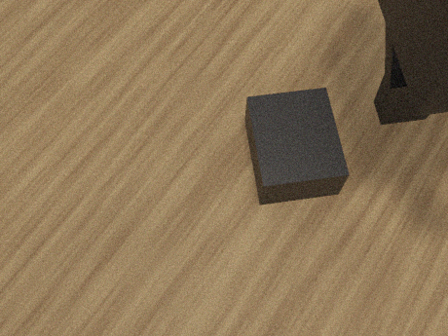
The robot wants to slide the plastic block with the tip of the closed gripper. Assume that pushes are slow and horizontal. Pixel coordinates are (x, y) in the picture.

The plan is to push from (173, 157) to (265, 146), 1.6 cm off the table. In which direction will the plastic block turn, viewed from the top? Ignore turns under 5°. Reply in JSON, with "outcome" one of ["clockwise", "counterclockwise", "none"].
{"outcome": "none"}
